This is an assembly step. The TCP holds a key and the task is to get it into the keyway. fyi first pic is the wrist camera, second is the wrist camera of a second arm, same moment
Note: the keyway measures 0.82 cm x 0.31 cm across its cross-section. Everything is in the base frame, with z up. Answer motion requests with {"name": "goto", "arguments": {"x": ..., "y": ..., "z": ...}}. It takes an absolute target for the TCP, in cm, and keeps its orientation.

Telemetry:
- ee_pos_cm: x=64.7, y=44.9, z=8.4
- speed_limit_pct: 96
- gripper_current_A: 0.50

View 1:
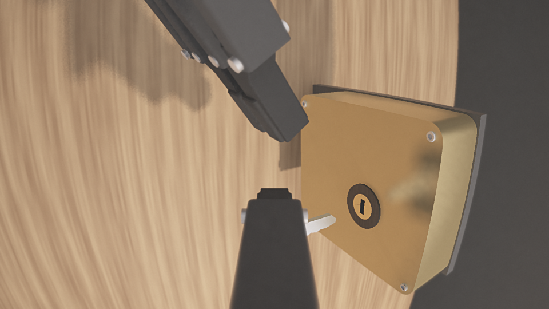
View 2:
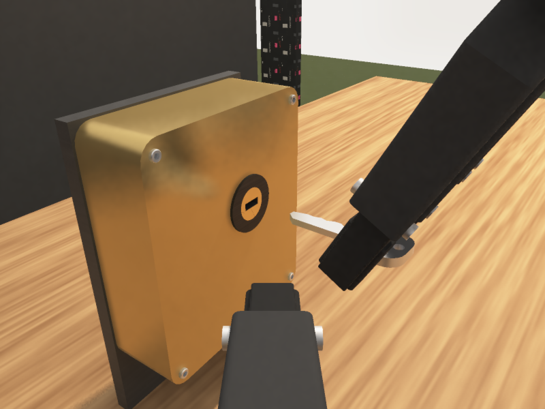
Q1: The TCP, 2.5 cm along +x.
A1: {"name": "goto", "arguments": {"x": 67.2, "y": 44.9, "z": 8.4}}
